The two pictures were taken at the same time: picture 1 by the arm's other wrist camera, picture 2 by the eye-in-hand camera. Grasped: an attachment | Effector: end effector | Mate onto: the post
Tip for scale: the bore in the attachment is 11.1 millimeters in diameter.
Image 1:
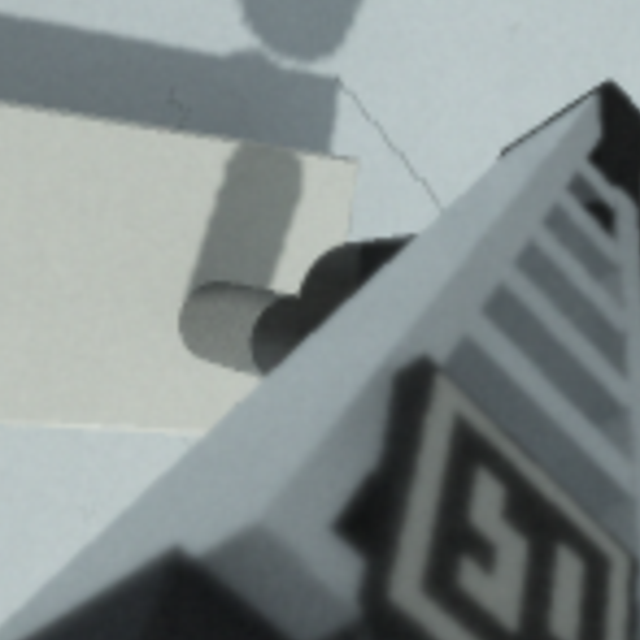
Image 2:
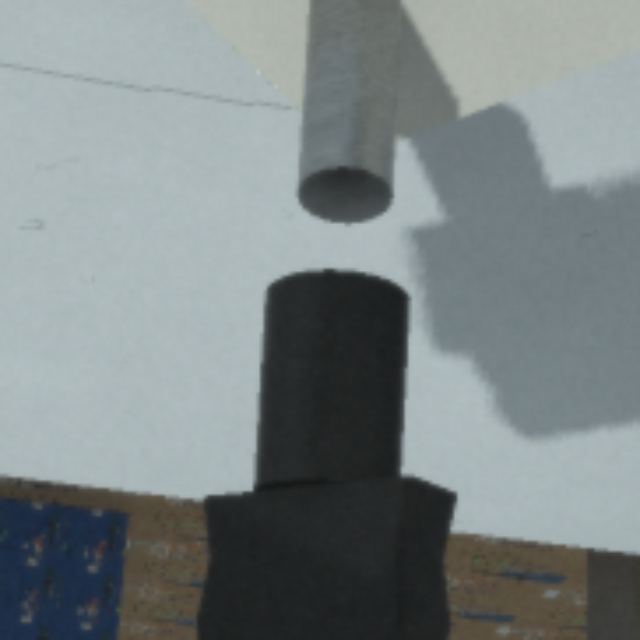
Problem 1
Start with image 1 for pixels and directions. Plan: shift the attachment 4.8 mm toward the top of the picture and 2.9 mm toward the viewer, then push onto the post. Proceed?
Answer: No. That move goes the wrong way. Swing the attachment's tail end 8.6 deg toward the bottom of the picture and 4.9 deg toward the viewer, pivoting on its leading end. Shift the attachment 4.8 mm toward the bottom of the picture and 2.9 mm toward the viewer. Then push it straight on.
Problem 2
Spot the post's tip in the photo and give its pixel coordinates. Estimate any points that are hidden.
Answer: (294, 340)
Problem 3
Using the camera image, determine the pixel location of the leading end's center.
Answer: (358, 313)
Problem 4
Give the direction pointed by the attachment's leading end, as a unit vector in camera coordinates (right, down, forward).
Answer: [-0.67, 0.09, 0.73]
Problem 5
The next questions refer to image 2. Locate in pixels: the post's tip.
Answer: (345, 196)
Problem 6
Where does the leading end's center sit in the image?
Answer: (337, 295)
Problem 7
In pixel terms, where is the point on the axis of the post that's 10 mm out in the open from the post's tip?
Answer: (340, 277)
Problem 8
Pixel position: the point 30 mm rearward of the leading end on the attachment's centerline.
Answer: (323, 557)
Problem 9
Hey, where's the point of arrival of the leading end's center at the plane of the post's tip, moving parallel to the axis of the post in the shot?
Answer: (341, 224)
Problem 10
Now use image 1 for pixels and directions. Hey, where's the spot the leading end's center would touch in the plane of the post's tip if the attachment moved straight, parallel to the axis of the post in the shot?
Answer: (326, 306)
